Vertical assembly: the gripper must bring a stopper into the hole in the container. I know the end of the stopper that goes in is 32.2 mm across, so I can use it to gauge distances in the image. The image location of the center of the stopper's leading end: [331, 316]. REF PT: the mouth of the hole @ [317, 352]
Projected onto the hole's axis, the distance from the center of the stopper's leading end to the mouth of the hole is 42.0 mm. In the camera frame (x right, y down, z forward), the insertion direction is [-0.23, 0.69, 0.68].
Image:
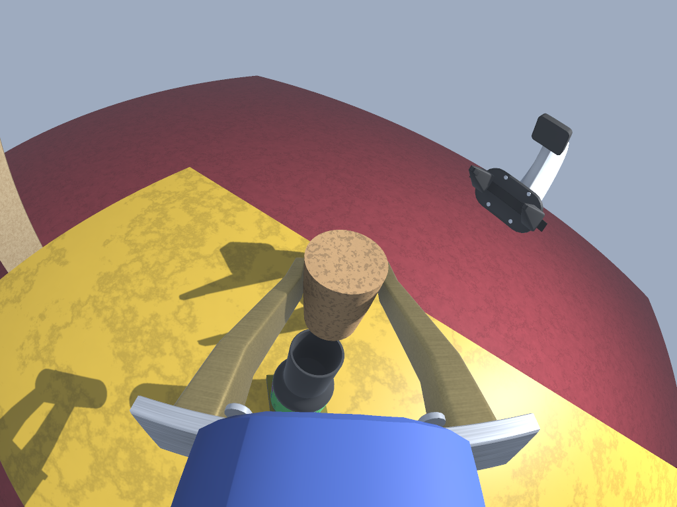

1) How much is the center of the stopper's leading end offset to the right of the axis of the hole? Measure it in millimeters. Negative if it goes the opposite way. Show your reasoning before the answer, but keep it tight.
Bottom at [331, 316], hole at [317, 352]
Gap along the axis ≈ 42.0 mm
Pushed straight in, it lands at [316, 350]
Its miss has a component of 1.2 px left
Scale that way ≈ 1.57 px/mm
Offset = 1.2 / 1.57 = 0.8 mm
=> -0.8

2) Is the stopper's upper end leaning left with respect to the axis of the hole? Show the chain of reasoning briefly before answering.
Bottom at [331, 316]
30 mm back along its center line: [340, 282]
If it were straight, that would be at [346, 280]
The difference has a component of 4.3 px left
At about 2.27 px/mm, that's 4.3 / 2.27 = 1.9 mm
Its upper end leans asin(1.9 / 30) = 4° that way, so its bottom points right
=> yes

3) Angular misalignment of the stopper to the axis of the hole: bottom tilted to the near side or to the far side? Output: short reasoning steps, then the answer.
Bottom at [331, 316]
30 mm back along its center line: [340, 282]
If it were straight, that would be at [346, 280]
The difference has a component of 3.7 px to the near side
At about 1.66 px/mm, that's 3.7 / 1.66 = 2.2 mm
Its upper end leans asin(2.2 / 30) = 4° that way, so its bottom points to the far side
=> far side
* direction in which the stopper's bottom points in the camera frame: [-0.15, 0.67, 0.73]
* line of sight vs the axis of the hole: 28°
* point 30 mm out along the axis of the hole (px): [327, 329]
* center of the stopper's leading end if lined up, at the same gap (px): [332, 317]
